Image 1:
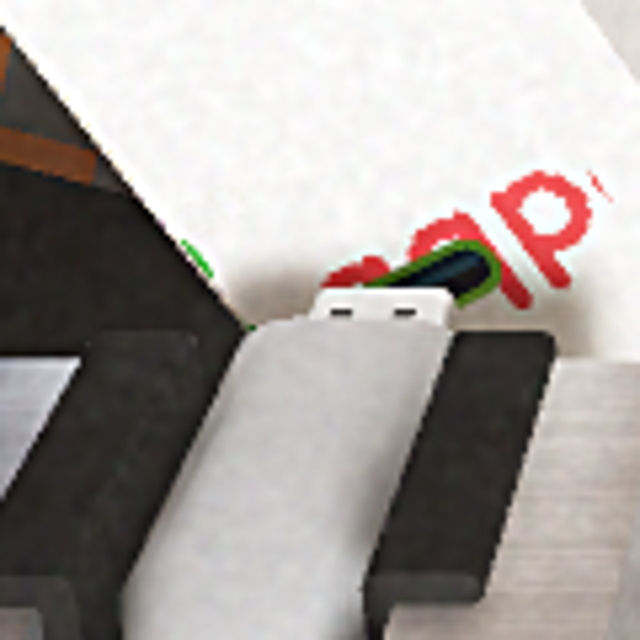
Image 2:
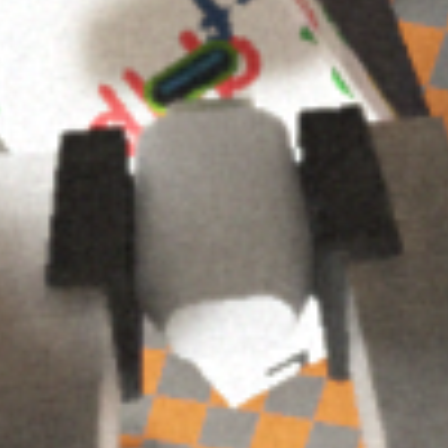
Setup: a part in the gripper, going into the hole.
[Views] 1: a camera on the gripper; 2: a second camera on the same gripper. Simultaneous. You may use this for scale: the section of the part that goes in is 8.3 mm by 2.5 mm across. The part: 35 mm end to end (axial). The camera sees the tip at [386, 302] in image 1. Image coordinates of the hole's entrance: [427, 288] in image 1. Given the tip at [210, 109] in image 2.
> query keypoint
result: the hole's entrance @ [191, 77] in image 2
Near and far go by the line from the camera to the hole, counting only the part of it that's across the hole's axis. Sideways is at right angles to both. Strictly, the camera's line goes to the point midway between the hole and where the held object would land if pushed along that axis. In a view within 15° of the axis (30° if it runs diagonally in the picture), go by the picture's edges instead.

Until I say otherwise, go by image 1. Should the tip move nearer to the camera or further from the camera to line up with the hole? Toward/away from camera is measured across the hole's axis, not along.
further
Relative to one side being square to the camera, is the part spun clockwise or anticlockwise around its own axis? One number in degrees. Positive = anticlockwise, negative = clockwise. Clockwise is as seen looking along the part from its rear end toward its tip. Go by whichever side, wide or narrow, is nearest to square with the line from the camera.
24
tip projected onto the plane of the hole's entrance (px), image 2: [208, 90]
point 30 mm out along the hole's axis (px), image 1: [305, 604]
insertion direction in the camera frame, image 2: [-0.07, -0.54, 0.84]
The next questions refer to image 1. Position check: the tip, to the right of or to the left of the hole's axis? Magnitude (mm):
2.0 mm left
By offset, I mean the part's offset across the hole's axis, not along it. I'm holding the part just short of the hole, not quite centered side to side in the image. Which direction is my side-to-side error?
Leftward.
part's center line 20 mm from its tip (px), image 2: [220, 222]
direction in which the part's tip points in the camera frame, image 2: [-0.07, -0.54, 0.84]
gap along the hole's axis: 3.9 mm
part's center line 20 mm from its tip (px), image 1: [302, 507]
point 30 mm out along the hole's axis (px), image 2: [203, 248]
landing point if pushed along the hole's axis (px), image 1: [400, 267]
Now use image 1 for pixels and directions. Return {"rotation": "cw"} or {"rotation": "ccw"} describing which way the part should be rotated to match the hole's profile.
{"rotation": "ccw"}
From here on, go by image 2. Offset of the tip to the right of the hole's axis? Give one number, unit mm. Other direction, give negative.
1.5
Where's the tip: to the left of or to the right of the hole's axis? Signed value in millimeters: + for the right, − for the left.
1.5
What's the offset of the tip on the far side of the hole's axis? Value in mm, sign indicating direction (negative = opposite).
1.5
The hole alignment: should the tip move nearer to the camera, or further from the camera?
nearer
